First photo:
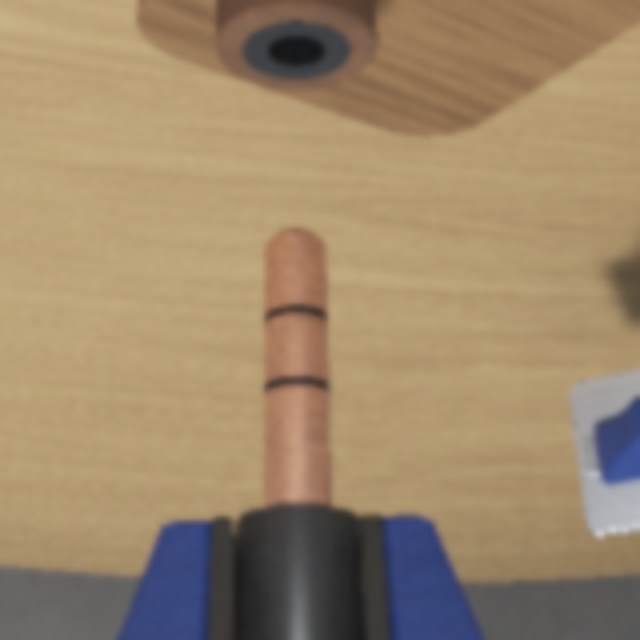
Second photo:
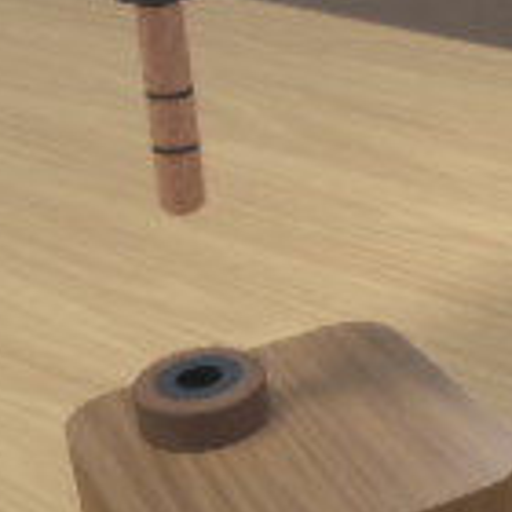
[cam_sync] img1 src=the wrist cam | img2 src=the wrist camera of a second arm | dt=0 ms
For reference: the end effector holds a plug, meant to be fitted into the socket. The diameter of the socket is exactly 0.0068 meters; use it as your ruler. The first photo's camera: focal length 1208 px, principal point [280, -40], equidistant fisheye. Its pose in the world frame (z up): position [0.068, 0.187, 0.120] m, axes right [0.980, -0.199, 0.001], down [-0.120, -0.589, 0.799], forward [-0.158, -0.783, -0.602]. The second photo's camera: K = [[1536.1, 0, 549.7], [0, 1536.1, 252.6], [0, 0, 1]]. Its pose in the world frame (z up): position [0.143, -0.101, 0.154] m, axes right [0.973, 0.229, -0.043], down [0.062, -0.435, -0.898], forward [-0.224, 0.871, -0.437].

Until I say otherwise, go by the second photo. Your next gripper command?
Tilt the plug's tail end 2° to the left and 2° nearer to the camera, pivoting on its tip. Move the plug 2 mm to the left and 3 mm nearer to the camera. Then guide it straight in.

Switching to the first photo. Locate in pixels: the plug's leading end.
[295, 238]

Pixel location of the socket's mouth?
[296, 51]

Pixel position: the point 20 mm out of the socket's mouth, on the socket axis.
[298, 206]

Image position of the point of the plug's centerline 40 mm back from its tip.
[298, 622]

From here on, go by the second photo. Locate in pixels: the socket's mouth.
[198, 377]

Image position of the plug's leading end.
[183, 209]

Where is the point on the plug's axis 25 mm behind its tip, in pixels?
[162, 31]

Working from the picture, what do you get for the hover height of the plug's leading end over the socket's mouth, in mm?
25 mm

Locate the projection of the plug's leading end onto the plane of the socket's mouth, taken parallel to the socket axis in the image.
[209, 367]

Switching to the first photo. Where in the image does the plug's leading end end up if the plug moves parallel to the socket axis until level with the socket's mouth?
[293, 37]

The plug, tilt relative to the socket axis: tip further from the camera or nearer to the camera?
Further

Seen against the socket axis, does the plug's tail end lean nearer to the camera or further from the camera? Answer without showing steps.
Nearer
